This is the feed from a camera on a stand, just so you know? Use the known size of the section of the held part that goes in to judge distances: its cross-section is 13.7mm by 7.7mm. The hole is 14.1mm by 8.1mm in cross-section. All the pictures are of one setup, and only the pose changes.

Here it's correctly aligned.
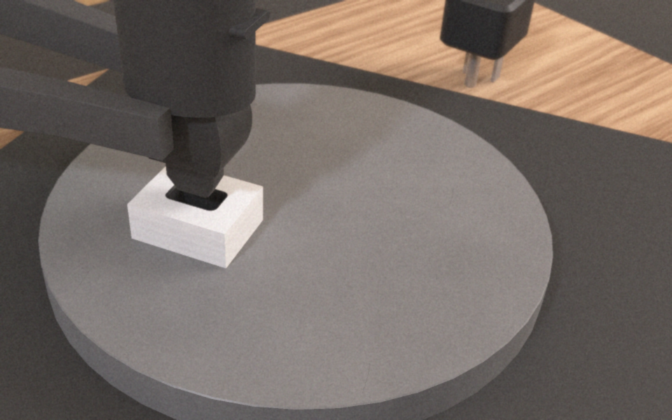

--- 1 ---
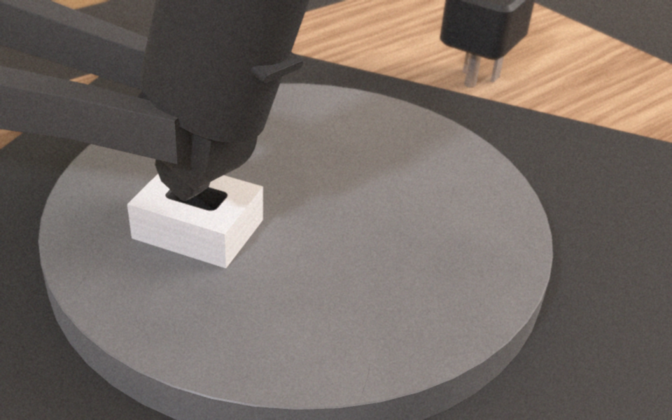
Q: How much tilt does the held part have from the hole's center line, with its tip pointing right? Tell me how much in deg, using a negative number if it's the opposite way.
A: -14

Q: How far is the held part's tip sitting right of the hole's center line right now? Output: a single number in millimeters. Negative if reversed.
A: -4.4

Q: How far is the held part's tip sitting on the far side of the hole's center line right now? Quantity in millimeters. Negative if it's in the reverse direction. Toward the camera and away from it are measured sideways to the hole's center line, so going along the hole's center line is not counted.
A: -3.8
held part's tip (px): (178, 187)
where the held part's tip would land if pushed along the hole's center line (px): (180, 205)
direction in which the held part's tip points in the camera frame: [-0.32, 0.68, 0.66]

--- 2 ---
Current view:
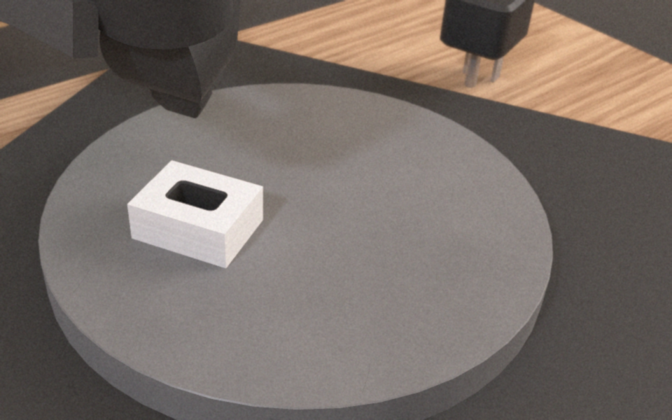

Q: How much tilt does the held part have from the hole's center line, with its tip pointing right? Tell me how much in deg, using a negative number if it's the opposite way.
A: +7

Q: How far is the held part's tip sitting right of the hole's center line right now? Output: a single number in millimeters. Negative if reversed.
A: -1.4

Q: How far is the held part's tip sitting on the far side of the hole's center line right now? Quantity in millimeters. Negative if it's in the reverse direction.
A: +0.8
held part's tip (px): (185, 107)
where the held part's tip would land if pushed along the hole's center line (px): (191, 193)
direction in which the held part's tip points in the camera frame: [0.03, 0.61, 0.79]

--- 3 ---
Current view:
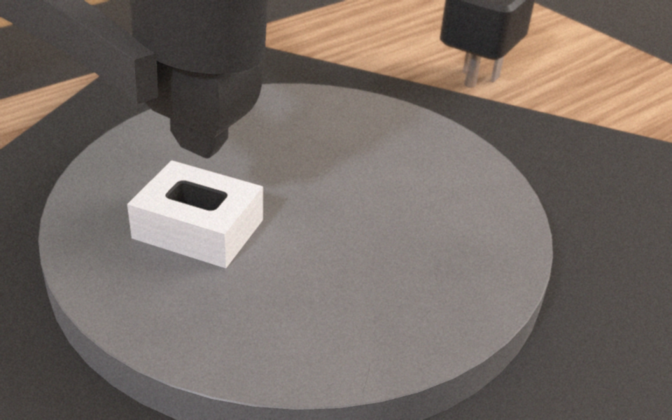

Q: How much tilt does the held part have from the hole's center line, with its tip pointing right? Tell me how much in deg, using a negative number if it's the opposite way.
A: -2

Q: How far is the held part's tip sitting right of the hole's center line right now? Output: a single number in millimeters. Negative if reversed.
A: +1.4

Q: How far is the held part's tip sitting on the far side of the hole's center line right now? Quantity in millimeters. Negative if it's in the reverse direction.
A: +1.1
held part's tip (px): (199, 148)
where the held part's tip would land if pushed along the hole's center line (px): (201, 192)
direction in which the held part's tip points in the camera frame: [-0.10, 0.77, 0.63]

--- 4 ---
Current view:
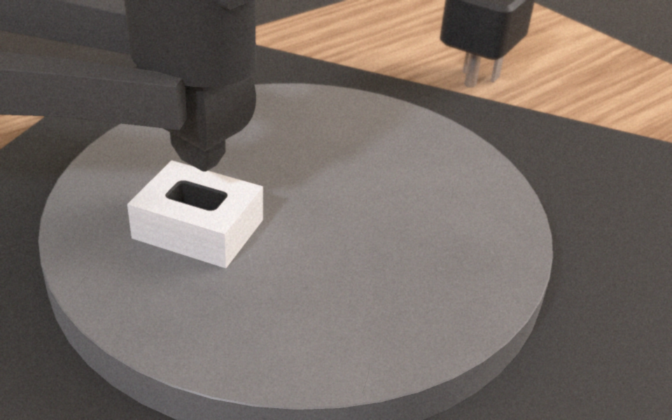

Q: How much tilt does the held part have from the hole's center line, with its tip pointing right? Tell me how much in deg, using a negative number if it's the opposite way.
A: 0

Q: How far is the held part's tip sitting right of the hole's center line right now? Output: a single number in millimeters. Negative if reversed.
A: +1.1

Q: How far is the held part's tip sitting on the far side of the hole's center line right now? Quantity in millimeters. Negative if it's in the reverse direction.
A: +1.6
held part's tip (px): (199, 161)
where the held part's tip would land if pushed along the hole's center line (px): (200, 191)
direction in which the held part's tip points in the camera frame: [-0.06, 0.79, 0.62]

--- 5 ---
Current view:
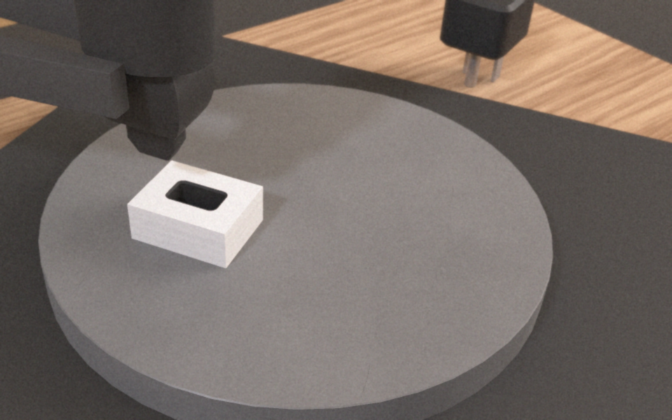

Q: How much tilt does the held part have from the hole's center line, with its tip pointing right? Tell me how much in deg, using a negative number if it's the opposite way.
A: 0

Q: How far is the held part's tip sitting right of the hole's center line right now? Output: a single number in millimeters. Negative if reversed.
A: -8.9

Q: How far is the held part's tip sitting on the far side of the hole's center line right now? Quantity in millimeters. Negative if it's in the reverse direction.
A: +4.2
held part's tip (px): (158, 151)
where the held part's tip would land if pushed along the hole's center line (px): (161, 188)
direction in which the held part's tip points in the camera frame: [-0.07, 0.76, 0.64]
